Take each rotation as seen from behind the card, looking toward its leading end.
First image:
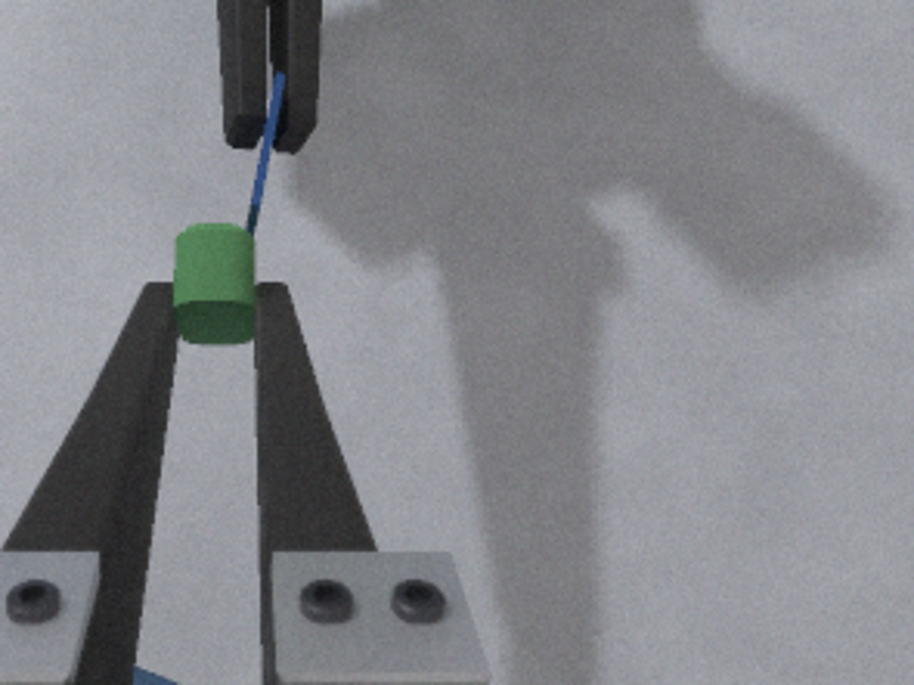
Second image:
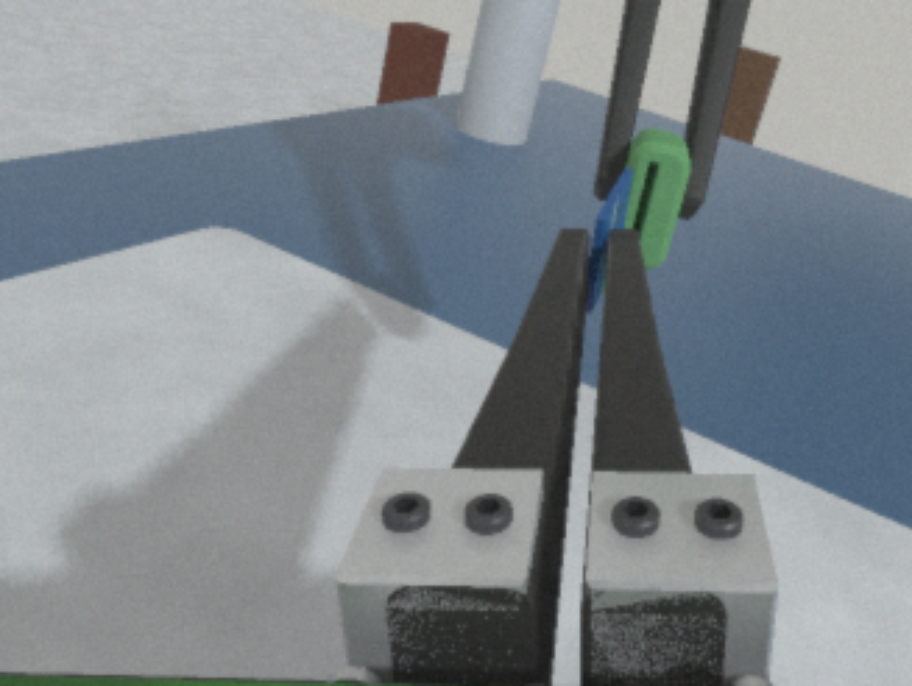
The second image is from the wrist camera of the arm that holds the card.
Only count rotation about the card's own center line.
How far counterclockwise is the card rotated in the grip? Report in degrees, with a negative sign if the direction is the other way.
-8

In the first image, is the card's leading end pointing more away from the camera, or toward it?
Toward
